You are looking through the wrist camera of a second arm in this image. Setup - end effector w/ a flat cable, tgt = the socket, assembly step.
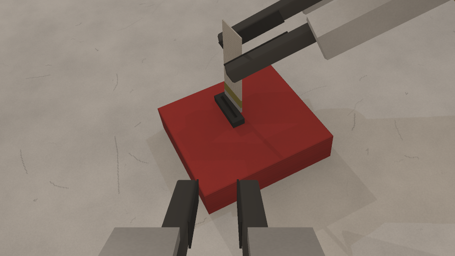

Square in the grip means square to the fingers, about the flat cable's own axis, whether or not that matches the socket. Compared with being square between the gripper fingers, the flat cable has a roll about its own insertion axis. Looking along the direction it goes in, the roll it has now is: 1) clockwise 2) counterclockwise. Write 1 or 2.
2
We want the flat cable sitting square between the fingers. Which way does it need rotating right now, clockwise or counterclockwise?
It needs rotating clockwise, by 21°.
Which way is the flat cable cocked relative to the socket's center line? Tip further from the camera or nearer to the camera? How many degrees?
1 degree nearer
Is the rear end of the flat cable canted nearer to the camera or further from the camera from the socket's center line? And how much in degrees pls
1 degree further
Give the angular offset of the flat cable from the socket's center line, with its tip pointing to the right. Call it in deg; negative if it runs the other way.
-4
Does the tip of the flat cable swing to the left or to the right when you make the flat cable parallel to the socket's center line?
right
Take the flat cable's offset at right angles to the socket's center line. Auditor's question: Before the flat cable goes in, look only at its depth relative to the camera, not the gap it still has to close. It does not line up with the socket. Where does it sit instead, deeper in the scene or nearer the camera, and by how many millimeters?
Deeper in the scene, 1.9 mm
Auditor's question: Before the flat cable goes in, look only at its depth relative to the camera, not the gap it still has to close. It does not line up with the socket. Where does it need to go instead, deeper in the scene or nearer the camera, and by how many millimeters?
Nearer the camera, 1.9 mm
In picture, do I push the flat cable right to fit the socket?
No
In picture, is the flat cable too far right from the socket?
Yes
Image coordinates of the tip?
x=233, y=102
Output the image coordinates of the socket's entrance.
x=228, y=106
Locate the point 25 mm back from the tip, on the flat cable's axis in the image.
x=232, y=72
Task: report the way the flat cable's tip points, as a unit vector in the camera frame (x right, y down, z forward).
[0.02, 0.67, 0.75]
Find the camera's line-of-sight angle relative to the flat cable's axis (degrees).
45
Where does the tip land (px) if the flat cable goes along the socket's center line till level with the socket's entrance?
x=233, y=103
